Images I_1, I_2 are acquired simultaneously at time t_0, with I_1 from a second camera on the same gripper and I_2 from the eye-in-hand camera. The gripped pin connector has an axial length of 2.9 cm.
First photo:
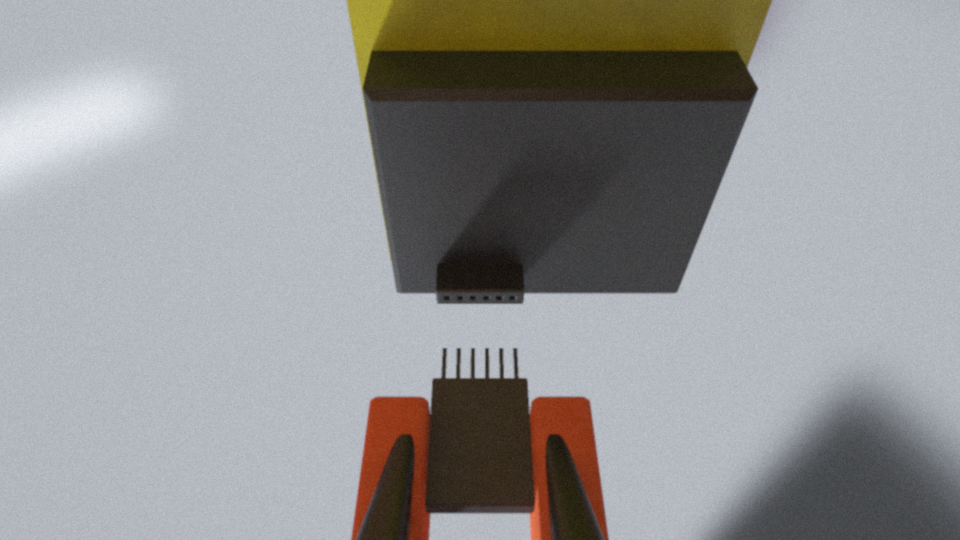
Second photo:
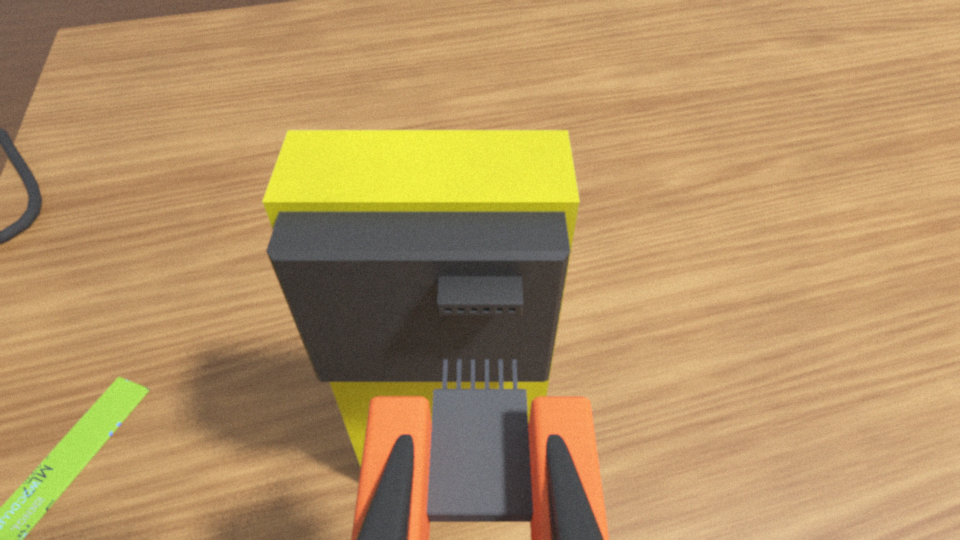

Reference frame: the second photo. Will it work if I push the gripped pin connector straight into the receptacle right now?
Yes. It's lined up and straight, so guide it straight in.
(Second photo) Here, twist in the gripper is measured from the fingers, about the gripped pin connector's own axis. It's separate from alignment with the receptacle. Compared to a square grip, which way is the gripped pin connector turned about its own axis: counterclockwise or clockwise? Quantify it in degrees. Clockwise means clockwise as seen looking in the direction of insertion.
0°
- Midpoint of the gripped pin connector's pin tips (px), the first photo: (479,349)
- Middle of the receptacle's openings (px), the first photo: (480,298)
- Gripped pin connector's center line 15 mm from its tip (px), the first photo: (479,425)
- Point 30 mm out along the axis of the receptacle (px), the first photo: (480,444)
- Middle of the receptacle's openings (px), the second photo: (479,310)
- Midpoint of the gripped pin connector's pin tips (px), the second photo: (480,360)
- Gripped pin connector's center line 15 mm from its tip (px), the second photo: (480,436)
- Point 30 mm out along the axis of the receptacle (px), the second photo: (479,454)
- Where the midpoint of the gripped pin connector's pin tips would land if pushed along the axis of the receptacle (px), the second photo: (480,310)
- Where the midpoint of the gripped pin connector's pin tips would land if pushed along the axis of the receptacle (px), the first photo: (479,298)
